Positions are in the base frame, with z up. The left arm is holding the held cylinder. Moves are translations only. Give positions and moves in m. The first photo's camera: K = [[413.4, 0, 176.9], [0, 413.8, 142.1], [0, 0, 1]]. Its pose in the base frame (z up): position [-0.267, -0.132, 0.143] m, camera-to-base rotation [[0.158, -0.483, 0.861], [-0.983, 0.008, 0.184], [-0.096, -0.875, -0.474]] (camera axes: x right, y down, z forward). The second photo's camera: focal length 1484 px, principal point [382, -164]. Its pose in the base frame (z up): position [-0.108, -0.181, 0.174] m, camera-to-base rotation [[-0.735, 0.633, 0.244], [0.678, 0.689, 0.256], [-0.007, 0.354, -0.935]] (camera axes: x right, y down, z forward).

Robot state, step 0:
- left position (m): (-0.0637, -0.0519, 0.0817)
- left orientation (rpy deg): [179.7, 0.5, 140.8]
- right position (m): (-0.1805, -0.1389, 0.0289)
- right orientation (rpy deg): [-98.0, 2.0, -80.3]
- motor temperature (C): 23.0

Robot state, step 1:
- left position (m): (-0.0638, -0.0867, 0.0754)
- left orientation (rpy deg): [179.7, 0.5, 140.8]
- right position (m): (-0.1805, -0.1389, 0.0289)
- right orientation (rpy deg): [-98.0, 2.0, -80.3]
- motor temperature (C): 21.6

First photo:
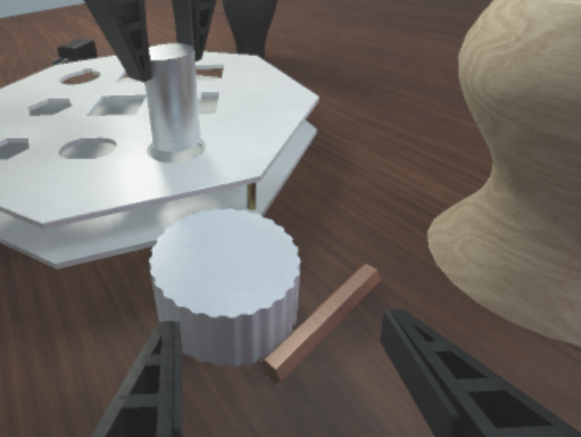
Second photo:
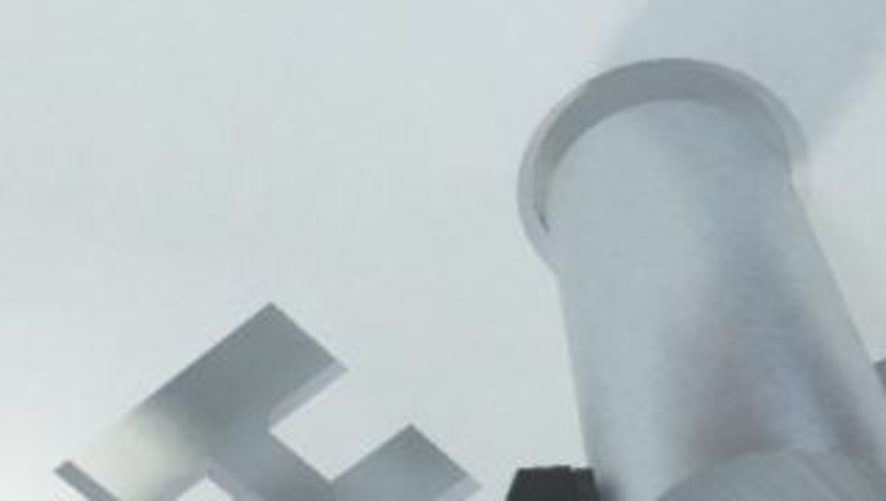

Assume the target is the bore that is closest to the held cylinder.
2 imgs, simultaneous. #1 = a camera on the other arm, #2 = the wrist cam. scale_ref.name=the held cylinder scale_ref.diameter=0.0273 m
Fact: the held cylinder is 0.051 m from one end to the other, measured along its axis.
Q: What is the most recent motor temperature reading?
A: 21.6 C
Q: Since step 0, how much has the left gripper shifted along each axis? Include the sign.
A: (-0.0001, -0.0348, -0.0063)
